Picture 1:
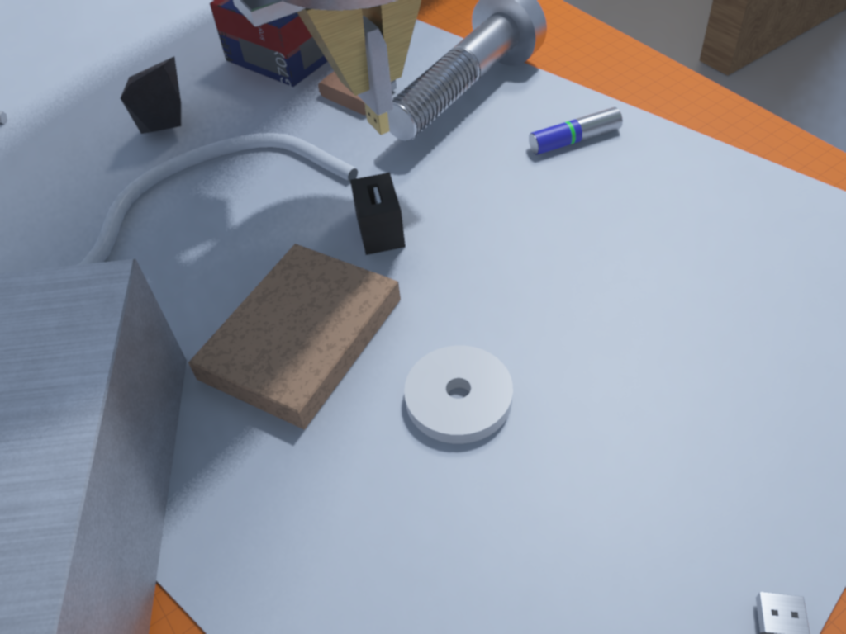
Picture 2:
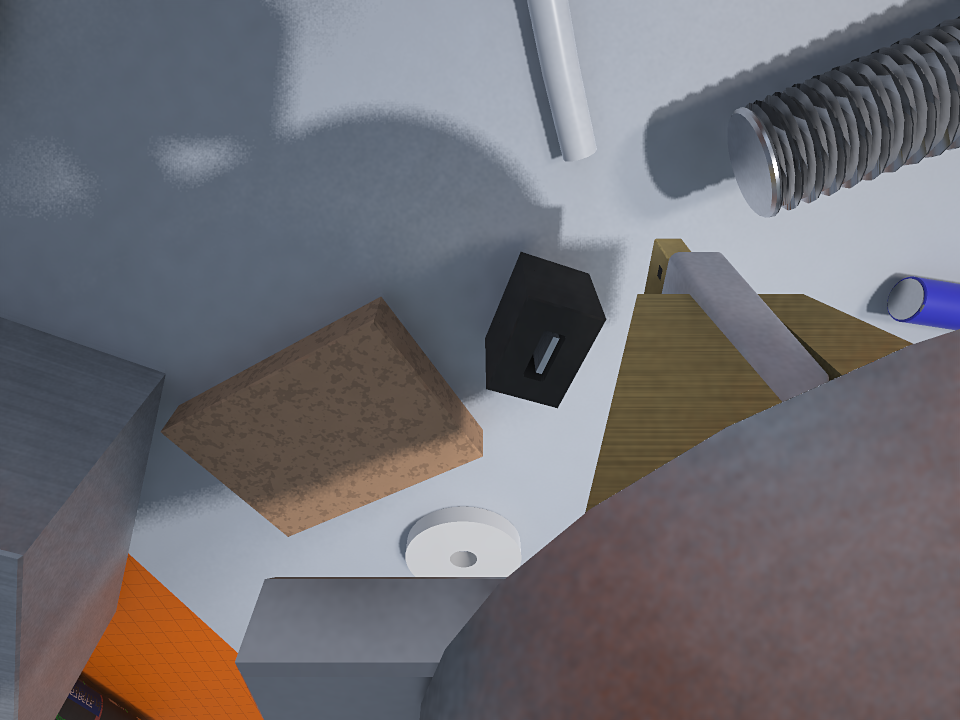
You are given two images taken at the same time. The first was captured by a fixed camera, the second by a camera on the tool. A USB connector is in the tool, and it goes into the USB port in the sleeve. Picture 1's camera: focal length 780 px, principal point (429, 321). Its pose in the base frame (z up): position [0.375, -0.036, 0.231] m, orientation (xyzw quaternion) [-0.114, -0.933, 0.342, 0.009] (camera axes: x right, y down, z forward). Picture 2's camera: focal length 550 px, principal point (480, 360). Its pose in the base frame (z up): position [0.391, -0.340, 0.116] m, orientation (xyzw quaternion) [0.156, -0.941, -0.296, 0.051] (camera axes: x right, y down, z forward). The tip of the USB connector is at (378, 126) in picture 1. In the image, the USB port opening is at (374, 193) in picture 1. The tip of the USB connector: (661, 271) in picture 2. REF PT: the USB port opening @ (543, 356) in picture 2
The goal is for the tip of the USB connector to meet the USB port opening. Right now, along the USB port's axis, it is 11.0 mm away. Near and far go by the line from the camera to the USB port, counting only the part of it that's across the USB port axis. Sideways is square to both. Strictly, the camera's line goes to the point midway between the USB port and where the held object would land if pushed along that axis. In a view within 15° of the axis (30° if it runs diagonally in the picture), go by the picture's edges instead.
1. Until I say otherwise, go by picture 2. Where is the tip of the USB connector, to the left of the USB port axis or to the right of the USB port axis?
Right

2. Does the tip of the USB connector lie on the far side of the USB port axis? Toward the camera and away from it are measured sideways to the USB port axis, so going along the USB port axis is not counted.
No

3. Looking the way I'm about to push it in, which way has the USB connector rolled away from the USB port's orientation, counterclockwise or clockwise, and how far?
Counterclockwise, 19°.

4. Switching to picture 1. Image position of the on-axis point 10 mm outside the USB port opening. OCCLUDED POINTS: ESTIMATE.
(372, 174)

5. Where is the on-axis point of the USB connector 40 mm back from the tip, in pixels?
(367, 40)

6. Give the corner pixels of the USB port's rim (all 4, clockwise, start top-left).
(366, 185), (378, 183), (383, 202), (371, 204)

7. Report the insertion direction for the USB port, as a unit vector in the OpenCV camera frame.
[0.06, 0.64, 0.77]

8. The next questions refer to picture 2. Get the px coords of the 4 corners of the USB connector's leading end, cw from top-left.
(654, 237), (681, 237), (667, 302), (641, 303)

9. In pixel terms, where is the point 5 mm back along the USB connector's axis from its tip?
(669, 285)

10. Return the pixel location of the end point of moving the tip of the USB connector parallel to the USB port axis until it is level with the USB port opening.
(644, 245)

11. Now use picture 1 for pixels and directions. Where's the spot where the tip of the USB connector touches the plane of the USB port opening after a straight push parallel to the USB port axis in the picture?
(381, 147)

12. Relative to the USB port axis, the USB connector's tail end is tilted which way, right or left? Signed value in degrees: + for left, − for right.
0
